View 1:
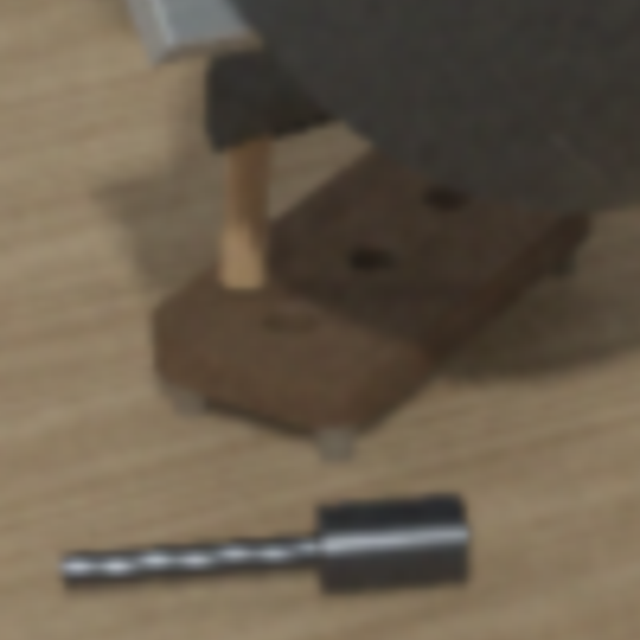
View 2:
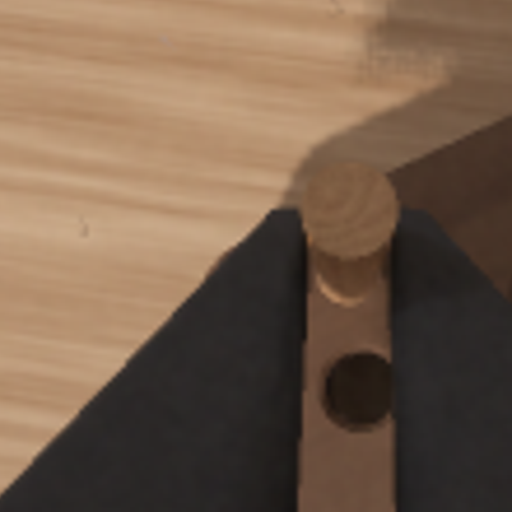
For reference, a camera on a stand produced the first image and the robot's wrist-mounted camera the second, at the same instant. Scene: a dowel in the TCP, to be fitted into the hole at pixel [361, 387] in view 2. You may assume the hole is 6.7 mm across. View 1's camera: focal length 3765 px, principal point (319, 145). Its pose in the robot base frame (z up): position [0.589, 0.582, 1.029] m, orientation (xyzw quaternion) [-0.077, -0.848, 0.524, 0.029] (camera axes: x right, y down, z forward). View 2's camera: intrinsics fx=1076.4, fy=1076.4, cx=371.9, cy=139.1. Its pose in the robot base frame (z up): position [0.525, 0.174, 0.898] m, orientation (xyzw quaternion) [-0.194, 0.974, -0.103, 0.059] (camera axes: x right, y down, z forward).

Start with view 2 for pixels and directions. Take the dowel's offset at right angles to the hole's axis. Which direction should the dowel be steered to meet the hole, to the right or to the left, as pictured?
It should be steered to the right.
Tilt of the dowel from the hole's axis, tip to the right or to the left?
left
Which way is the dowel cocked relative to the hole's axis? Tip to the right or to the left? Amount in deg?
5.6° left
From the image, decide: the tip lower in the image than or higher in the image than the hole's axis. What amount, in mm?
10.1 mm higher
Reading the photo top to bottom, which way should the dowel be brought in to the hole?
Toward the bottom
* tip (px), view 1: (242, 279)
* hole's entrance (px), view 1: (292, 319)
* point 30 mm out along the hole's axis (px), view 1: (284, 102)
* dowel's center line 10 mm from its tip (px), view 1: (246, 207)
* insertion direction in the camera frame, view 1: [0.03, 0.89, 0.45]
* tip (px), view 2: (348, 272)
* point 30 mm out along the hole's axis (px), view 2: (320, 387)
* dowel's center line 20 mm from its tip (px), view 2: (349, 244)
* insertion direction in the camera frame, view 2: [0.08, 0.22, 0.97]
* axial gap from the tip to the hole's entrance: 1.4 mm
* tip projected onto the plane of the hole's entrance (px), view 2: (350, 274)
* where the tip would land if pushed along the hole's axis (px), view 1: (243, 289)
